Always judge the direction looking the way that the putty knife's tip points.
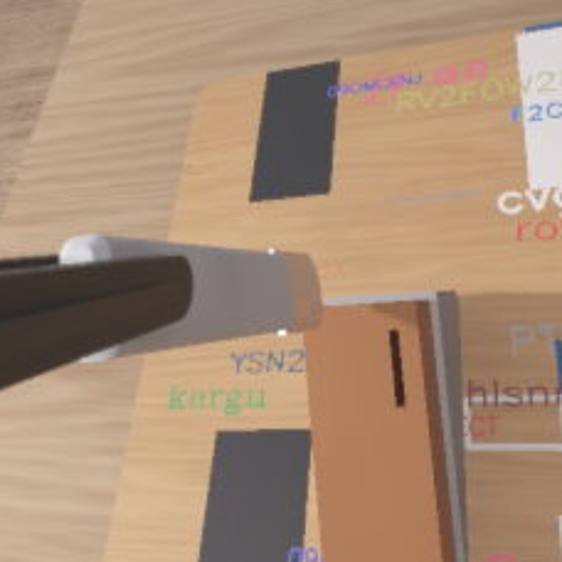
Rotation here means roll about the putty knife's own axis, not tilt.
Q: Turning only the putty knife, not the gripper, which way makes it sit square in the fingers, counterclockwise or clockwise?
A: clockwise
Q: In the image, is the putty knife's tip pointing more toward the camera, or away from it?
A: away
